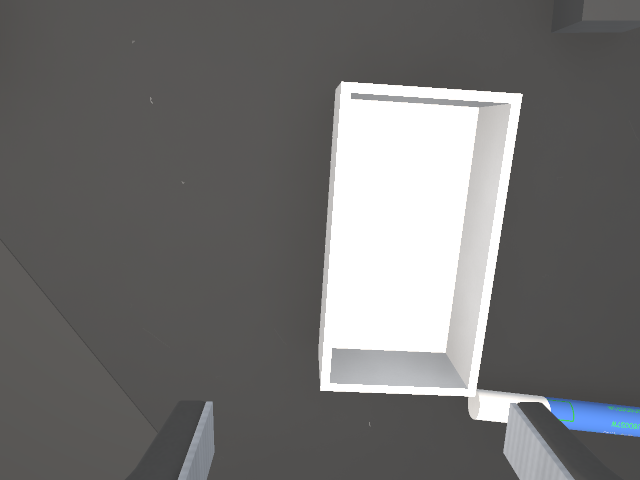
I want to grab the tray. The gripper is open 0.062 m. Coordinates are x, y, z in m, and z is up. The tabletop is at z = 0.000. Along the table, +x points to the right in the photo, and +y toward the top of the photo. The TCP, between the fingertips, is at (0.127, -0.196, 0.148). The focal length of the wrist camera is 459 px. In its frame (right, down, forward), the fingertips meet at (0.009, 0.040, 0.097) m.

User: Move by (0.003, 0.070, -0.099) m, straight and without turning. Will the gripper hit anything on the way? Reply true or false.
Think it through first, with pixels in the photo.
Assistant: Path of the gripper's tip: (361, 427) to (342, 106)
Height above the table: 0.148 m to 0.049 m
Nothing is in the way.
Answer: false
